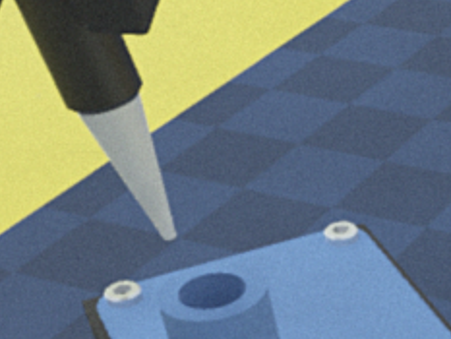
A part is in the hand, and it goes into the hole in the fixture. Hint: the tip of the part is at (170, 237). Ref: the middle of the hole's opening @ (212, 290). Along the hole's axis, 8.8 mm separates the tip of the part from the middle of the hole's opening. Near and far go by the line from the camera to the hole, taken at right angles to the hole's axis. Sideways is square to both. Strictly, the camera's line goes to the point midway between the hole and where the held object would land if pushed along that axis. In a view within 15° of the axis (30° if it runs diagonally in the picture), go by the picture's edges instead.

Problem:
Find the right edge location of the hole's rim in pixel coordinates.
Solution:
(245, 283)
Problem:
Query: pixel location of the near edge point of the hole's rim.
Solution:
(217, 308)
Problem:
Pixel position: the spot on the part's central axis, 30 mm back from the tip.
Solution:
(79, 39)
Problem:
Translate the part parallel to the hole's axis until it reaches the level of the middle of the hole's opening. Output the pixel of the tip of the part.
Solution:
(184, 287)
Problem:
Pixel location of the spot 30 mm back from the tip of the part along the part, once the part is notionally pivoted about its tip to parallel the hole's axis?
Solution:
(113, 38)
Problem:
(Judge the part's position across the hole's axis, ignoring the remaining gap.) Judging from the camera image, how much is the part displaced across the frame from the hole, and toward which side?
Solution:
3.8 mm toward the left
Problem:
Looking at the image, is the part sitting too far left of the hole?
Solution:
Yes
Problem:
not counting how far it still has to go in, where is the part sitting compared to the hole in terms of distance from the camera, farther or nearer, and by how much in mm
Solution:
farther, 2.7 mm
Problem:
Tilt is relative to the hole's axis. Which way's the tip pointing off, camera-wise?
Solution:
Toward the camera.
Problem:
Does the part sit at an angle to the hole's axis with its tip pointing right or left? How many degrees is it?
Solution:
Right, 8°
